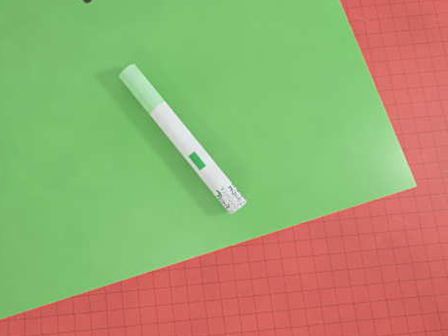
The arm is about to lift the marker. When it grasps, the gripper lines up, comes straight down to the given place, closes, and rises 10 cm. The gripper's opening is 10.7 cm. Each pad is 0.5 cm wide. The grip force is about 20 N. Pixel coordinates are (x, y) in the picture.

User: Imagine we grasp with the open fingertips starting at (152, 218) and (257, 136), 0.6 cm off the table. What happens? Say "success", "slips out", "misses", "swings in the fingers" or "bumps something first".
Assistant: success
